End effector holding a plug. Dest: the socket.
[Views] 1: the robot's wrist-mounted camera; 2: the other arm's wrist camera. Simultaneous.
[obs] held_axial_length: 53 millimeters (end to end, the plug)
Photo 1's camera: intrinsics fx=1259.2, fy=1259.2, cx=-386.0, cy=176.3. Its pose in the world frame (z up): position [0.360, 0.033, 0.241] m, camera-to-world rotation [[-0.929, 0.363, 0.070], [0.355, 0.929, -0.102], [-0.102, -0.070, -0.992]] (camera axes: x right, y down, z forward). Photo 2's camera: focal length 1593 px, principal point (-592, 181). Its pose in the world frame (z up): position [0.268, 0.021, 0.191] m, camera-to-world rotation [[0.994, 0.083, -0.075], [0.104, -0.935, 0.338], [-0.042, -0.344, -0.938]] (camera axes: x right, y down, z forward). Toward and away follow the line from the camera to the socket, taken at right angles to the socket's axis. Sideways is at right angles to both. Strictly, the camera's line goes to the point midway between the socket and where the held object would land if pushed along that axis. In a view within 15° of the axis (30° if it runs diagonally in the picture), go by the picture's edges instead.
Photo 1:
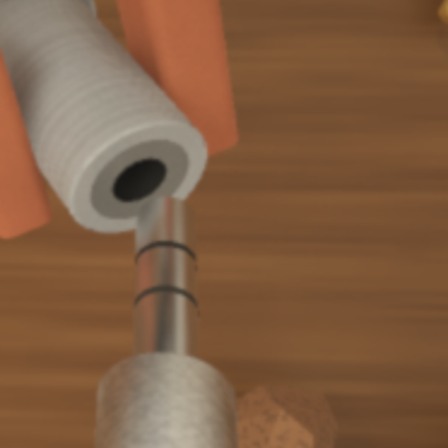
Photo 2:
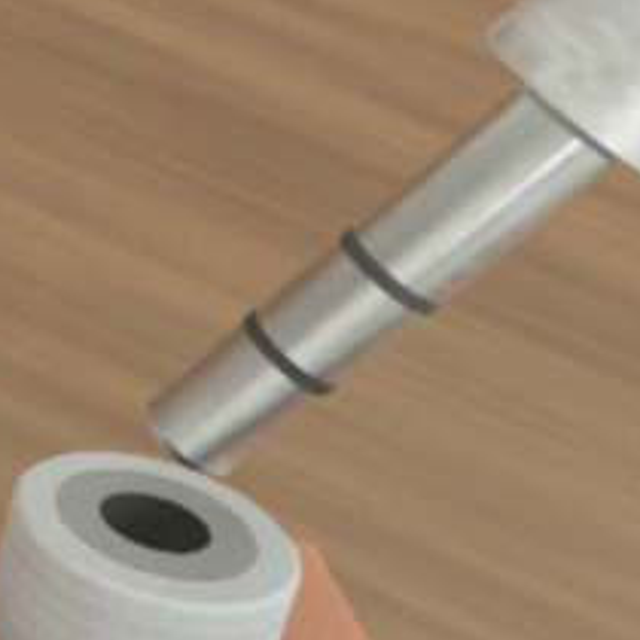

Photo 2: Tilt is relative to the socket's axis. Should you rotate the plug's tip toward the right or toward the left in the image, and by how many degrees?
Toward the right, 29°
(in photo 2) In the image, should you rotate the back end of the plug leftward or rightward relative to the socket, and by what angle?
Leftward, 29°
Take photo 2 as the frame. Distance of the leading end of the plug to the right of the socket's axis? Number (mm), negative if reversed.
0.0
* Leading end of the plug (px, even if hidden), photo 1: (165, 212)
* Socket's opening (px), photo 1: (139, 180)
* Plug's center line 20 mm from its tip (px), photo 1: (165, 329)
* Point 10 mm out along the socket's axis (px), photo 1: (182, 234)
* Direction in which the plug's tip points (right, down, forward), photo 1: [0.32, -0.60, 0.73]
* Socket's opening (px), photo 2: (154, 522)
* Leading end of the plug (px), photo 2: (177, 443)
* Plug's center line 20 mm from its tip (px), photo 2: (433, 234)
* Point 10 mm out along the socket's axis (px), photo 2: (191, 392)
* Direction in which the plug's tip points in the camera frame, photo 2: [-0.49, 0.70, 0.53]
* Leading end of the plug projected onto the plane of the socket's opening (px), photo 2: (154, 523)
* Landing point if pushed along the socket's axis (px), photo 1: (139, 179)
